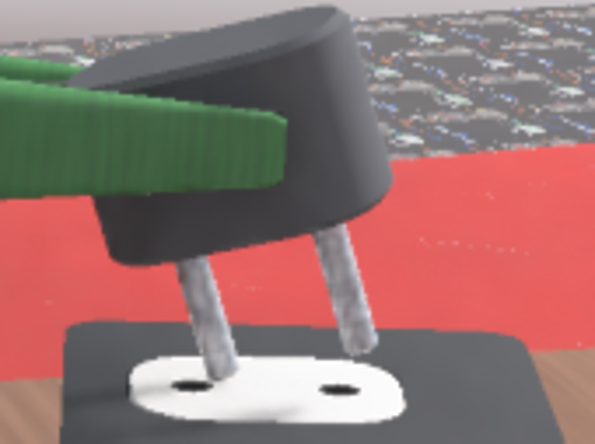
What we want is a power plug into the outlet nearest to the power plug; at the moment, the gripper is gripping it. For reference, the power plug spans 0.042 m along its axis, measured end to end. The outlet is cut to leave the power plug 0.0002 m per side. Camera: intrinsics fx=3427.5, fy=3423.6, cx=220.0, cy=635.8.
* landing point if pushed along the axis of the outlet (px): (291,389)
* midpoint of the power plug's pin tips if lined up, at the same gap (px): (266,361)
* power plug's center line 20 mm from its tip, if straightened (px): (300,210)
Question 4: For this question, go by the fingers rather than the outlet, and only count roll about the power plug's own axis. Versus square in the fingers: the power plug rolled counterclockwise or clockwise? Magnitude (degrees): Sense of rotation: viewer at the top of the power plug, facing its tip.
clockwise, 21°
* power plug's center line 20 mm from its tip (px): (250,216)
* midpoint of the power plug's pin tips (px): (293,362)
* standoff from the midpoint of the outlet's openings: 3.5 mm
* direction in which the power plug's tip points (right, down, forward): [0.28, 0.90, 0.34]
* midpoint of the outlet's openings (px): (265,388)
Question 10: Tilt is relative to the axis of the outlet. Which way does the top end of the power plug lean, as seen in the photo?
Left
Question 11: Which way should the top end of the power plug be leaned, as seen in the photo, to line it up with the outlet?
Right
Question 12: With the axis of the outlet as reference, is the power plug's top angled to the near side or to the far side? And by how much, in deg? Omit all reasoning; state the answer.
0°
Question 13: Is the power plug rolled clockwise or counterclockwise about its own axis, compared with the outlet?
clockwise
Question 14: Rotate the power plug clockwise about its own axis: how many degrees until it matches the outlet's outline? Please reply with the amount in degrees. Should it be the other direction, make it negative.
-19
